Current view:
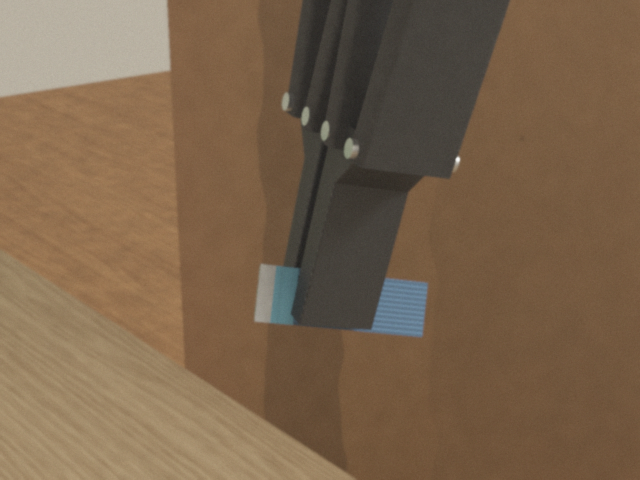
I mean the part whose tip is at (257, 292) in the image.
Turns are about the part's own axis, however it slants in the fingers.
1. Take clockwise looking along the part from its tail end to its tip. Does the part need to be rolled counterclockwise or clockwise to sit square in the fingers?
counterclockwise
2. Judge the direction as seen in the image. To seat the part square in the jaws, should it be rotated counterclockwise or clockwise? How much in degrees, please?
clockwise, 19 deg
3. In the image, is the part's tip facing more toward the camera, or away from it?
toward
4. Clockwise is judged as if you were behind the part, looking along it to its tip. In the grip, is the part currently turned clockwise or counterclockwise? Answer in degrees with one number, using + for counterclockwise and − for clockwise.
-19
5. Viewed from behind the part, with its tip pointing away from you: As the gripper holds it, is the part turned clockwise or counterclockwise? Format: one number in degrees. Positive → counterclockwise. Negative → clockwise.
-19
